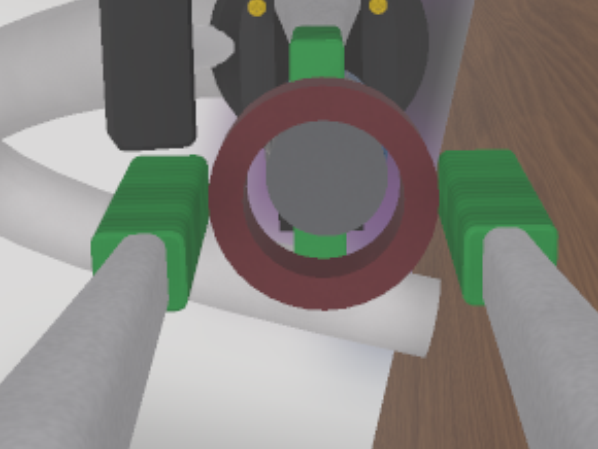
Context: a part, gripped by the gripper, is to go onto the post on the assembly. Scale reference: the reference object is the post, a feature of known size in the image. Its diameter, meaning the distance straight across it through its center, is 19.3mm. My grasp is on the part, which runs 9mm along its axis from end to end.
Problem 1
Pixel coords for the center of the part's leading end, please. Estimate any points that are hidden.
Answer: [323, 184]
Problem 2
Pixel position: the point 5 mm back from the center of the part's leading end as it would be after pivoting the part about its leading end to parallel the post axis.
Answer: [323, 193]
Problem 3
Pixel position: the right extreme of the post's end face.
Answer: [388, 176]
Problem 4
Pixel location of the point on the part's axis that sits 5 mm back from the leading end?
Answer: [323, 193]
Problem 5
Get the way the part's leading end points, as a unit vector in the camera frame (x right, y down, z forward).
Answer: [-0.01, -0.20, 0.98]
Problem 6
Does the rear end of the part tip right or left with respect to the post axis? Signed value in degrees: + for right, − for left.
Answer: 0.0
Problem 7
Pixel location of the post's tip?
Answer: [326, 177]
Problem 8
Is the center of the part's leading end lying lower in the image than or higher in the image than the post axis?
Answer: Higher
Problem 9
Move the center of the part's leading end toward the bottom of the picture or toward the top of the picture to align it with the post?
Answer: Down
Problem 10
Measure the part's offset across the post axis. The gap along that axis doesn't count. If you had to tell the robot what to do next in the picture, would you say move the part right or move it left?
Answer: I'd say move it right.
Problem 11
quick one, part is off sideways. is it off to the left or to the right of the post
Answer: to the left
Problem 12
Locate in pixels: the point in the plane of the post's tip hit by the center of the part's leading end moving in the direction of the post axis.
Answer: [322, 143]
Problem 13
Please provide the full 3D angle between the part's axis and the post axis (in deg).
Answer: 0.0°
